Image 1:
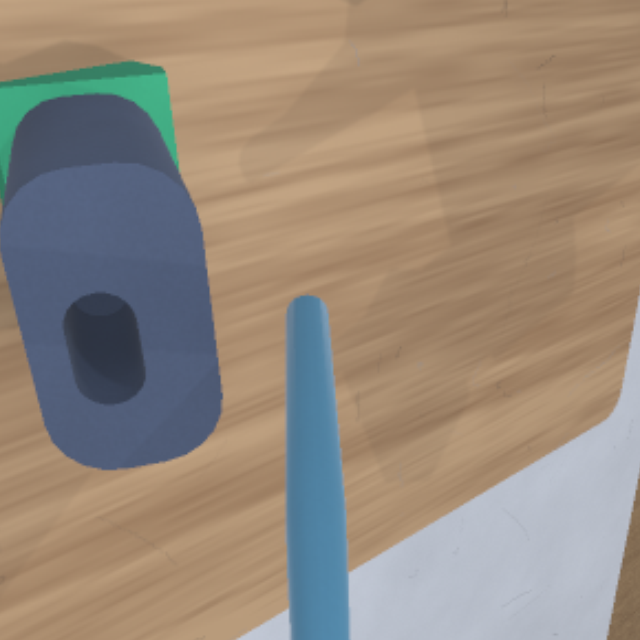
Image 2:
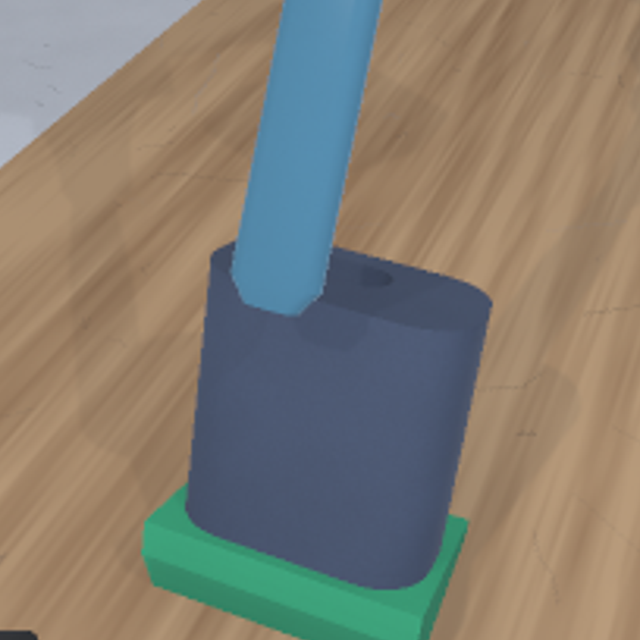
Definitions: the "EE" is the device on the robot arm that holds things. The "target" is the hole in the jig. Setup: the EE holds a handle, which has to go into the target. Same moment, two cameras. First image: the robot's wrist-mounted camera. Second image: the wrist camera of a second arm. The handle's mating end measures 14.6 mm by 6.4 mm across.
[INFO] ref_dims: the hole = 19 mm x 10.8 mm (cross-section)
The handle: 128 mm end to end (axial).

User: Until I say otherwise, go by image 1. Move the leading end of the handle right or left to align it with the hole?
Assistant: left
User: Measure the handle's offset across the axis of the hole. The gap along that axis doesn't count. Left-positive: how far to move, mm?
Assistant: 30.5 mm
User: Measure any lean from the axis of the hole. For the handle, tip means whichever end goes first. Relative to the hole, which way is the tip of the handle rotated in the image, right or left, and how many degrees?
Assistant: Right, 13 degrees
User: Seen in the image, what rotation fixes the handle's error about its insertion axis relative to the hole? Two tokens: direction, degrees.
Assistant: anticlockwise 2
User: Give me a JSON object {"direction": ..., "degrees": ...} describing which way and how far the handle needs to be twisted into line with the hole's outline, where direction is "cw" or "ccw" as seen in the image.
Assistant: {"direction": "ccw", "degrees": 2}
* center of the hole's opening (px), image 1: (105, 350)
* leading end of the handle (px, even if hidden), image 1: (307, 326)
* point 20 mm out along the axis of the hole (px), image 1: (113, 415)
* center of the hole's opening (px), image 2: (342, 270)
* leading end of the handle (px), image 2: (270, 308)
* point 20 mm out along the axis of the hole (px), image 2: (359, 162)
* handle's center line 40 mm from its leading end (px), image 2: (324, 41)
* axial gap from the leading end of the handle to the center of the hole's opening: 2.9 mm
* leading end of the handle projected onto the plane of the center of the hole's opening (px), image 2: (268, 326)
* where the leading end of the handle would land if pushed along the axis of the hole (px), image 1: (302, 319)
